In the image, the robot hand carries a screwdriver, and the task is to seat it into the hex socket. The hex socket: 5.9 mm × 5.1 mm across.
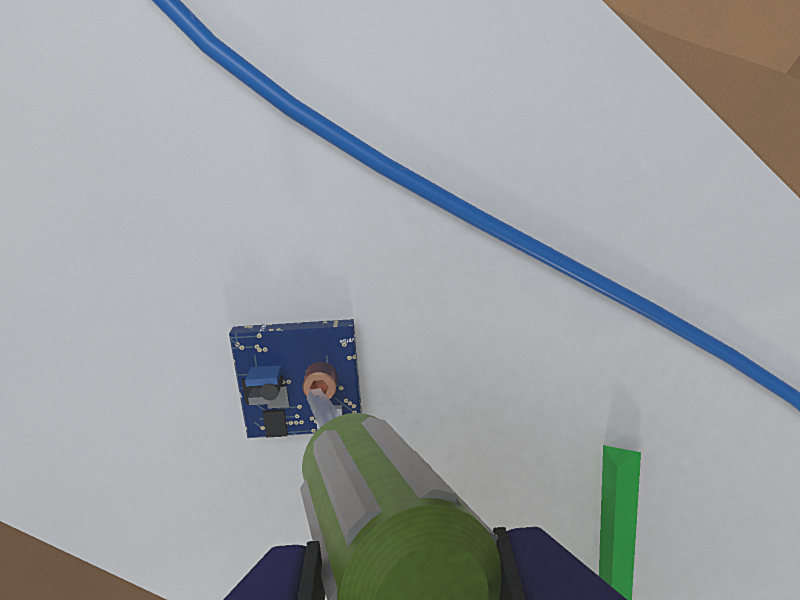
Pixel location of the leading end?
[316, 396]

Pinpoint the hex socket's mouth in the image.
[319, 387]

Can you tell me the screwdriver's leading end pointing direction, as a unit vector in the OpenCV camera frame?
[-0.28, -0.06, 0.96]

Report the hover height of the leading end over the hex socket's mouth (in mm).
8.4 mm

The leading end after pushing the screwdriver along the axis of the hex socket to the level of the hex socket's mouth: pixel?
[319, 382]

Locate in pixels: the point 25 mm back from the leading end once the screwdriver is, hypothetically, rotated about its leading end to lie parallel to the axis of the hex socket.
[305, 448]

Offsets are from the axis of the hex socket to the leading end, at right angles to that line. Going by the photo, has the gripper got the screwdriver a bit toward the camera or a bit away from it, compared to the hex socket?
A bit toward the camera, 1.7 mm.

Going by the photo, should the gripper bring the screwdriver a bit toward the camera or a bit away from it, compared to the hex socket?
A bit away from the camera, 1.7 mm.

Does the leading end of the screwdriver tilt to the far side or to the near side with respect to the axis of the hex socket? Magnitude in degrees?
Far side, 20°

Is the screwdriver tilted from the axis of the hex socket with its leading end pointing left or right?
Left

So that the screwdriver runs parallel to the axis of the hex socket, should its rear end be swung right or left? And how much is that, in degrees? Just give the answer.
Left, 9°

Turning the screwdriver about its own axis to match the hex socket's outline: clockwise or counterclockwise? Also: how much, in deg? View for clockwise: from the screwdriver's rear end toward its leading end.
0°
